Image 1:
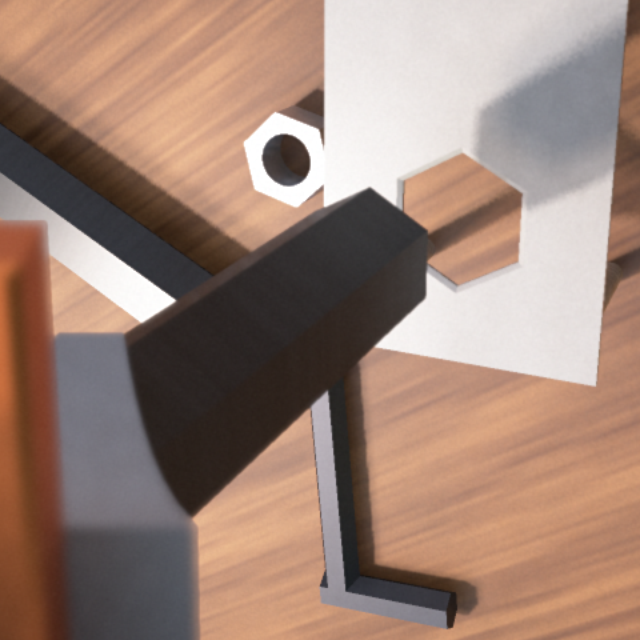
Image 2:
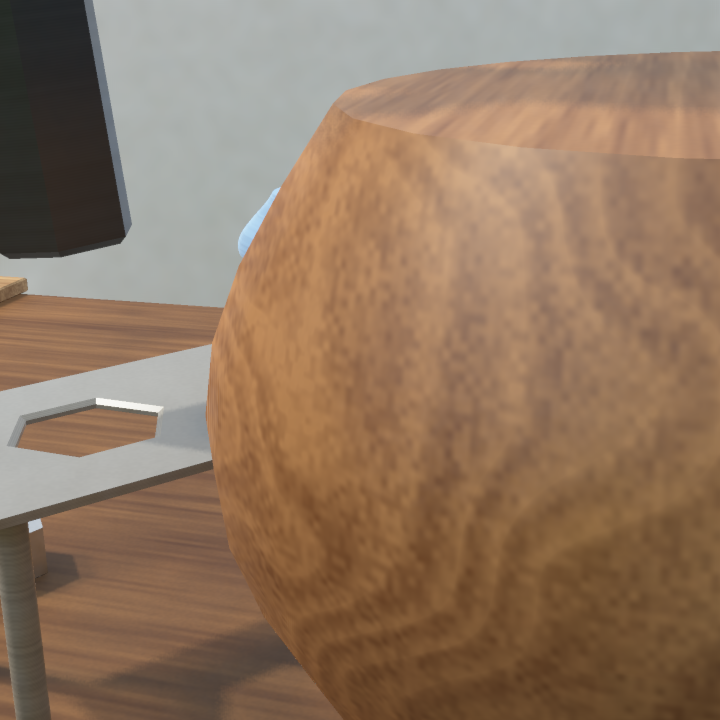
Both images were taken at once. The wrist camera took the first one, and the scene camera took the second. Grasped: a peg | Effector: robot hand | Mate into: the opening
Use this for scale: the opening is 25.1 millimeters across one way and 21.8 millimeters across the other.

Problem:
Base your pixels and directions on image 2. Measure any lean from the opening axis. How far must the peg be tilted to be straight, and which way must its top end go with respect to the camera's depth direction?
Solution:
2.8 degrees, top end toward the camera
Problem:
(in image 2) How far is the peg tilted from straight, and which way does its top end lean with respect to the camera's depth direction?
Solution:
2.8 degrees, top end away from the camera
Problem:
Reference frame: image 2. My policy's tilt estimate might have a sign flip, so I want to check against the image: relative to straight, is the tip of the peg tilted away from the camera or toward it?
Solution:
The tip is tilted toward the camera.
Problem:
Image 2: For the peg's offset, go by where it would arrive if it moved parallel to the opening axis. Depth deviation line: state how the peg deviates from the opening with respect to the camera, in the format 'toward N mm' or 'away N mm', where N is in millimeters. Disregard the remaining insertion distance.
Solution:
away 6 mm
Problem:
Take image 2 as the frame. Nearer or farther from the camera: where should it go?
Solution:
nearer
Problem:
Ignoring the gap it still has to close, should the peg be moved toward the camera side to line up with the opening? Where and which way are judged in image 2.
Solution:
Yes
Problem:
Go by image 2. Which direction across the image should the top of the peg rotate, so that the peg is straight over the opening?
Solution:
Right
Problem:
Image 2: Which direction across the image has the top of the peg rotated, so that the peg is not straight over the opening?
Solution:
Left
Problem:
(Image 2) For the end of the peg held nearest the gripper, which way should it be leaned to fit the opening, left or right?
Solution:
right
